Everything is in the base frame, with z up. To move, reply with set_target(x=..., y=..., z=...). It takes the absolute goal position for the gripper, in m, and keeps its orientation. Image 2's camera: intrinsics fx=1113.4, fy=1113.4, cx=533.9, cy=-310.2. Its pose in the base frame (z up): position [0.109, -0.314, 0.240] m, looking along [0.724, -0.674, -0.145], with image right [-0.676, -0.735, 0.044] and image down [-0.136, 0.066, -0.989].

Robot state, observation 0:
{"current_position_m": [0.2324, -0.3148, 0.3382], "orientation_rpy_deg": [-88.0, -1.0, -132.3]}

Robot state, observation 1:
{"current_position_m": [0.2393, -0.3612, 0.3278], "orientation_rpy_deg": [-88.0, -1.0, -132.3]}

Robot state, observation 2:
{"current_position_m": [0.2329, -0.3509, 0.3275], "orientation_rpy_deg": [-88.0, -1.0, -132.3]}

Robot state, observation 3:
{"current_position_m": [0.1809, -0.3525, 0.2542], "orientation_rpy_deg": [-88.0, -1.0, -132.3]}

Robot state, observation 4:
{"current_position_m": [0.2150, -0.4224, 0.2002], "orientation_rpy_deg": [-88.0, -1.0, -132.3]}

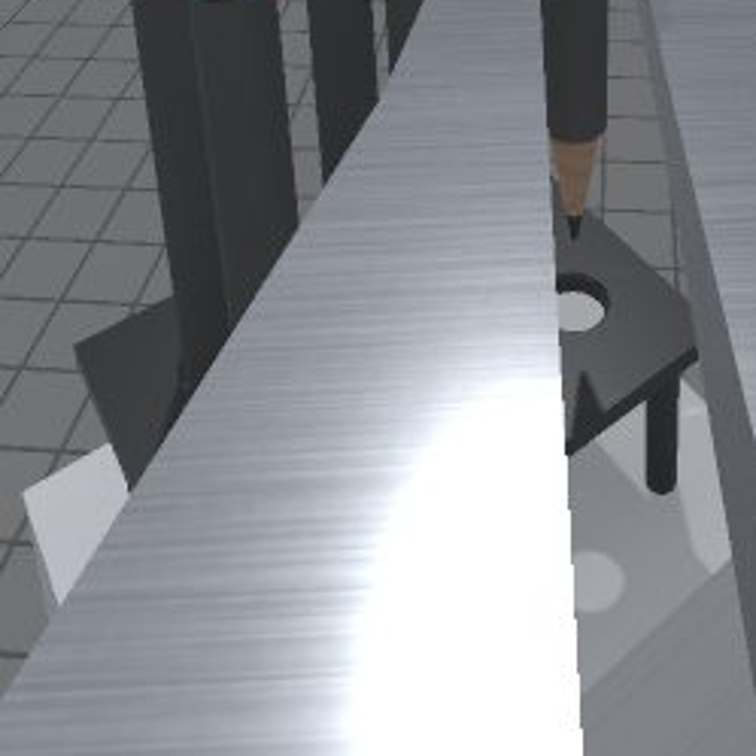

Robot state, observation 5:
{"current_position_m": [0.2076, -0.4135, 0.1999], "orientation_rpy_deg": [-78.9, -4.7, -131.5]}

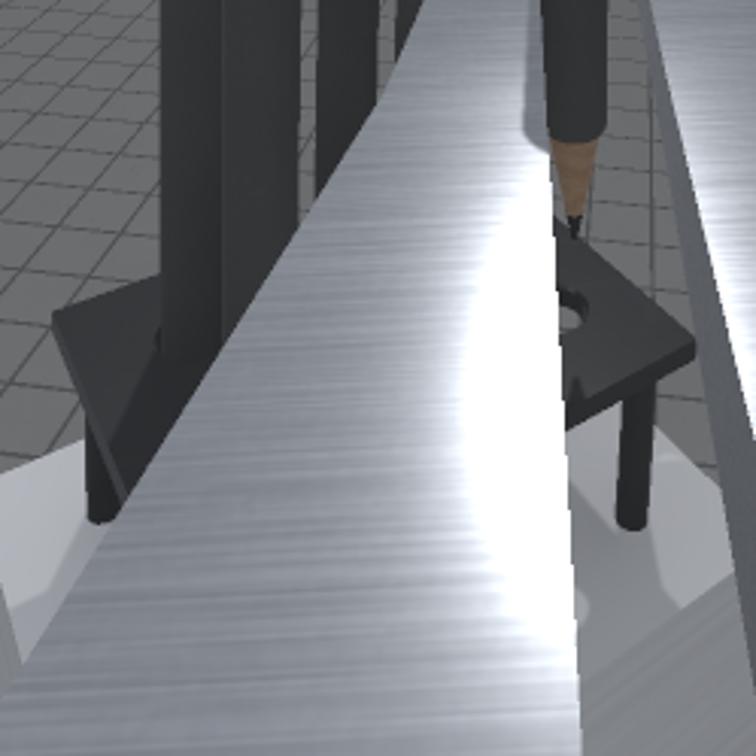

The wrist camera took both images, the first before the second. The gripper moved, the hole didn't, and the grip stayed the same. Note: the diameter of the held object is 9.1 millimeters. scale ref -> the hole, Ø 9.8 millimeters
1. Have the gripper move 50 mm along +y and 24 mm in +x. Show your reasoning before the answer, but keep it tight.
Now at [0.2076, -0.4135, 0.1999]
Move by [0.0240, 0.0500, 0.0000]
x: 0.2076 + 0.0240 = 0.2316
y: -0.4135 + 0.0500 = -0.3635
z: 0.1999 + 0.0000 = 0.1999
Answer: set_target(x=0.2316, y=-0.3635, z=0.1999)
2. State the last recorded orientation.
[-78.9, -4.7, -131.5]
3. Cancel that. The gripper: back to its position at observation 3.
set_target(x=0.1809, y=-0.3525, z=0.2542)
